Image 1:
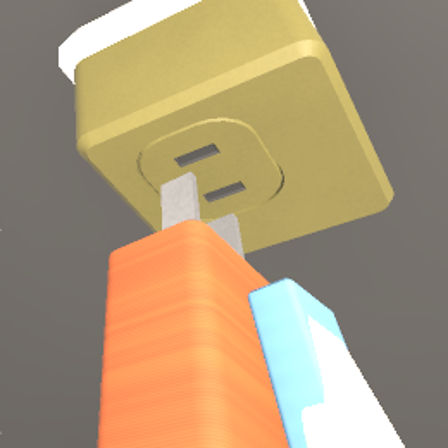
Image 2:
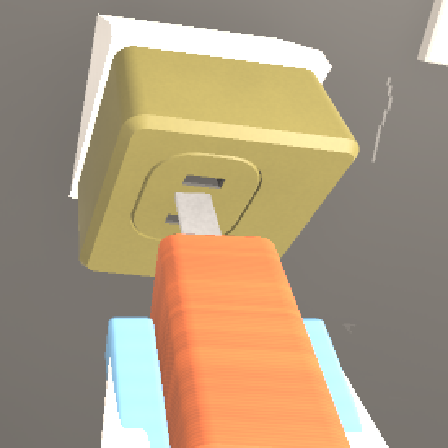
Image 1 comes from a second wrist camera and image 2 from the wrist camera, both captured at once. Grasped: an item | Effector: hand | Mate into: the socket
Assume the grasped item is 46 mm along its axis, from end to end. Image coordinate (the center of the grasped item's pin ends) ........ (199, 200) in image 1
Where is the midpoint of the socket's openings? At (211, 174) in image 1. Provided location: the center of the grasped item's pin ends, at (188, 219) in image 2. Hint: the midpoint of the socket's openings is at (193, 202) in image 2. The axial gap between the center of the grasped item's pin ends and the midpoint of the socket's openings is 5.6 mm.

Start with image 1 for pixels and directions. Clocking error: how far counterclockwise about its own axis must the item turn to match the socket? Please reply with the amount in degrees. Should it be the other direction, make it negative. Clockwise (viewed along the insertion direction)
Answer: -10
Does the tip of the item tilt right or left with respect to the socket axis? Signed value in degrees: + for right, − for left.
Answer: 6
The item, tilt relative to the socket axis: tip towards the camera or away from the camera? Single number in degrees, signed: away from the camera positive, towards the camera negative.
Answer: 6
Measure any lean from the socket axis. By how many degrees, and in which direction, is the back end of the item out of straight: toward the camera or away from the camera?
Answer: 6°, toward the camera
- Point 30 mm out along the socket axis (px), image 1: (257, 343)
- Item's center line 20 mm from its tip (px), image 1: (210, 306)
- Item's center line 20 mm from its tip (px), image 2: (208, 315)
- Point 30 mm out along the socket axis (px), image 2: (231, 360)
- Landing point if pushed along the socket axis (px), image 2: (182, 195)
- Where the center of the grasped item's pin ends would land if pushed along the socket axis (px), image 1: (193, 174)
